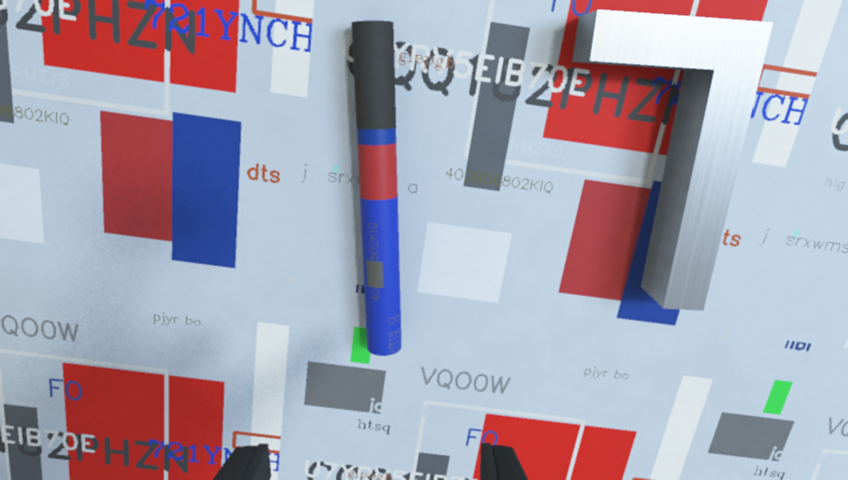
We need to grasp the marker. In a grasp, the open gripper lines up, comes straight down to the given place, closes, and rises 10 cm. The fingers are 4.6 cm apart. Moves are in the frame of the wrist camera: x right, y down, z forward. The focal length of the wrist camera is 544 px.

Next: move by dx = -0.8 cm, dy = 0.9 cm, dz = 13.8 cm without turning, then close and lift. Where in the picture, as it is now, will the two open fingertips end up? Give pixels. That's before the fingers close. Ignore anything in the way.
(336, 361) and (433, 361)

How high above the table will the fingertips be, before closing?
0.5 cm

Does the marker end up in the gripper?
No.

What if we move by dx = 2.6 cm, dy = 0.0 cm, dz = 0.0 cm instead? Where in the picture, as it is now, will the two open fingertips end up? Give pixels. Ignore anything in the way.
(388, 458) and (598, 458)

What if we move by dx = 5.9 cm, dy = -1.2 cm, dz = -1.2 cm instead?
(550, 424) and (784, 424)

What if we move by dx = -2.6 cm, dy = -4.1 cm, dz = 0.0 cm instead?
(153, 273) and (363, 273)

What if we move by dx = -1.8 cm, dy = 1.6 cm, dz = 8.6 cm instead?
(287, 408) and (409, 408)

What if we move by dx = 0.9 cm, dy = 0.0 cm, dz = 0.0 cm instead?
(309, 458) and (519, 458)
